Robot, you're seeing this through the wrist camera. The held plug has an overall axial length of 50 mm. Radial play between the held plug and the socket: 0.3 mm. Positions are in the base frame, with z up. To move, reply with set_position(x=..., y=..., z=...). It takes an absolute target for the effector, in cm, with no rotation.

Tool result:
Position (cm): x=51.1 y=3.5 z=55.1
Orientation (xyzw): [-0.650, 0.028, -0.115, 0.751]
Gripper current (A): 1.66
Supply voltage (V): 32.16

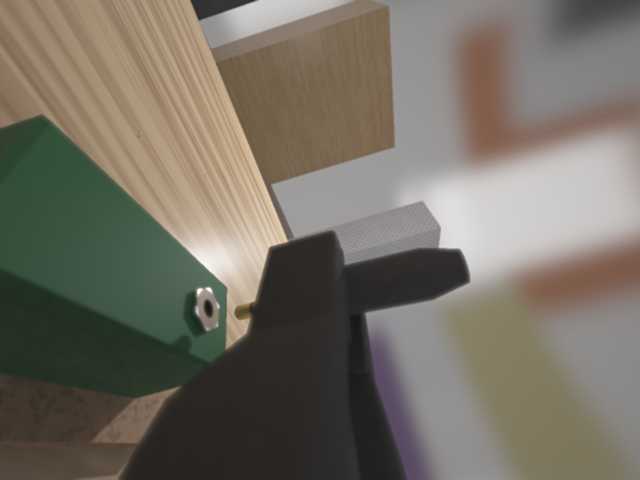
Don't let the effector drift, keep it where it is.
set_position(x=51.1, y=3.5, z=55.1)
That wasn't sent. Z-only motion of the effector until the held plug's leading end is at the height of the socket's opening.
set_position(x=51.1, y=3.5, z=54.7)
